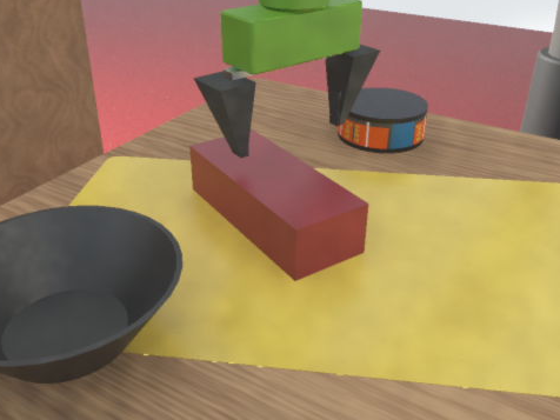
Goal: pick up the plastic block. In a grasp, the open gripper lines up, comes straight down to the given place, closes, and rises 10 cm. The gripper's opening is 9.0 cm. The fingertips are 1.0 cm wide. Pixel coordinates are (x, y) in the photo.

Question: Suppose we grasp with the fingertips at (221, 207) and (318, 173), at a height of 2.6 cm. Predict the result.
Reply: It's held firmly, and lifts cleanly.
